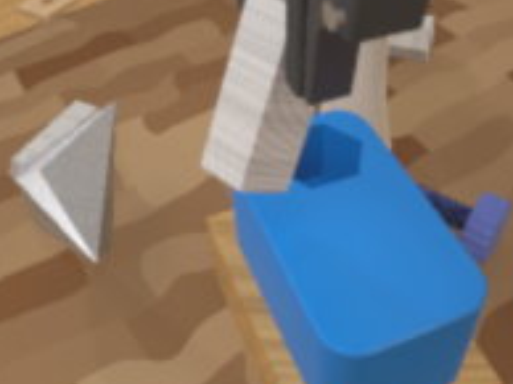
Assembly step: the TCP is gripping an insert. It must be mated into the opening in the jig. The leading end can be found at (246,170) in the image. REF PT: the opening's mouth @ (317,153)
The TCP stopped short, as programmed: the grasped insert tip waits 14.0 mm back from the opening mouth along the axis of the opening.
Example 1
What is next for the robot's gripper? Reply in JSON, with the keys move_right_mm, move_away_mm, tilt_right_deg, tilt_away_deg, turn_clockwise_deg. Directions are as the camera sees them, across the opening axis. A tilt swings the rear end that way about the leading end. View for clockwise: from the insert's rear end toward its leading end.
{"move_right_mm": 17.6, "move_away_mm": 20.3, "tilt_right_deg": -18, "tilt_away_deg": -15, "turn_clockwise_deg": 1}
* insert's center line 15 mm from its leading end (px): (264,112)
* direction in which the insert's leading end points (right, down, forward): [-0.29, 0.85, 0.44]
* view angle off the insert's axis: 62 degrees
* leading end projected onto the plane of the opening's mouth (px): (250,211)
